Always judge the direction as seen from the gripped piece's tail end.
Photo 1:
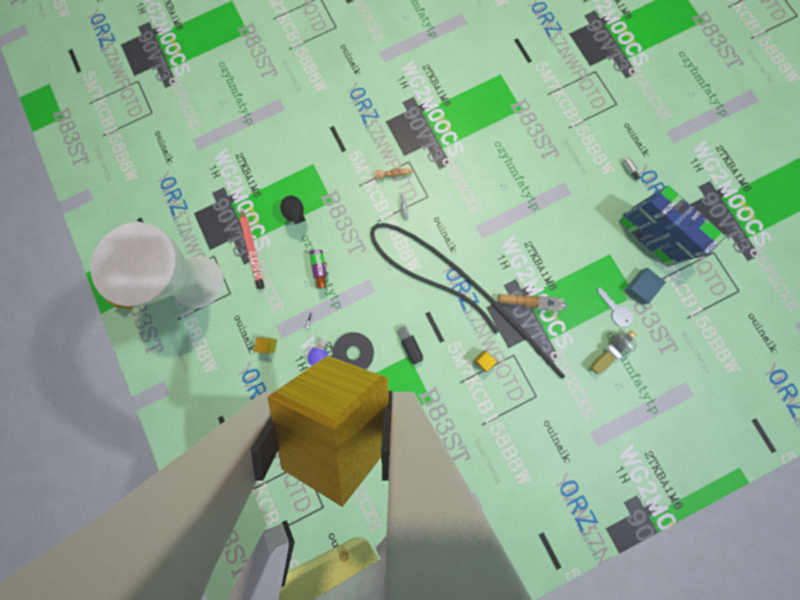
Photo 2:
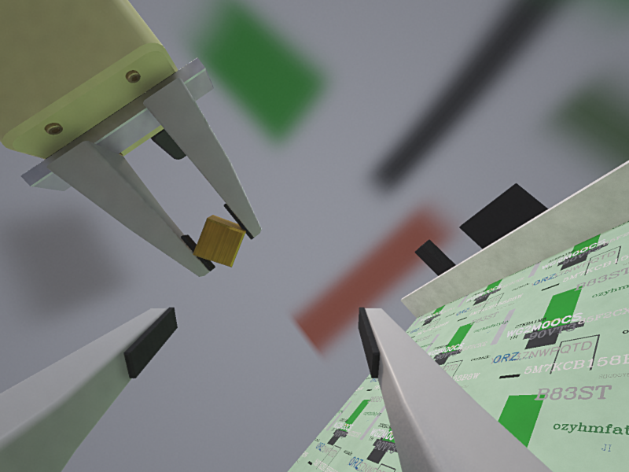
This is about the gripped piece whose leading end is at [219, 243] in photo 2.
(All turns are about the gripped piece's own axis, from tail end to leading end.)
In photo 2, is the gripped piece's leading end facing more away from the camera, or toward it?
Toward
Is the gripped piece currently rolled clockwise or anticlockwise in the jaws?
Clockwise
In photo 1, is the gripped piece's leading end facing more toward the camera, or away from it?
Away
